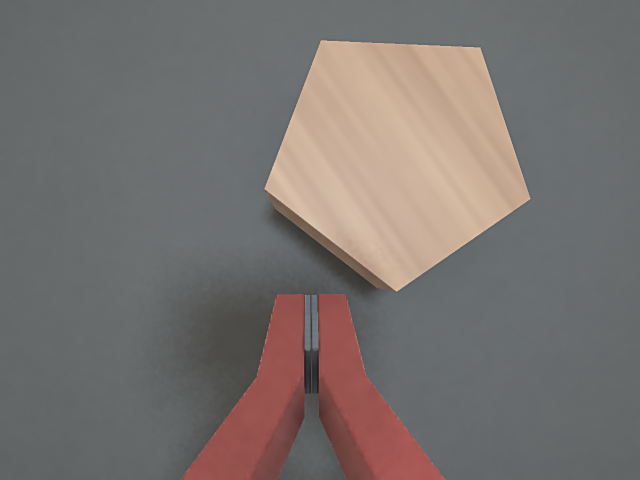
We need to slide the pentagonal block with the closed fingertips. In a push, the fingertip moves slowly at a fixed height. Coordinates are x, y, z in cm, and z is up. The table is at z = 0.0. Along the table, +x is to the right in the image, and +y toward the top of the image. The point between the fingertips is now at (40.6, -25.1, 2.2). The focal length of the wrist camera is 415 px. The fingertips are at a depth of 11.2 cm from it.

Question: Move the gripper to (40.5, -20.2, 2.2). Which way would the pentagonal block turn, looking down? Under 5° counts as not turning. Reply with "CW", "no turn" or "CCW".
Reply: CW

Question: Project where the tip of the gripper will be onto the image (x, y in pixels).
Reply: (306, 141)

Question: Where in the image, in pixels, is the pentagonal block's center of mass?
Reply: (388, 167)

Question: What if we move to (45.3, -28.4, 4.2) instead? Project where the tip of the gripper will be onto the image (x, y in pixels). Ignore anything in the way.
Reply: (526, 478)

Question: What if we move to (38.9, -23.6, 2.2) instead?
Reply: (249, 260)
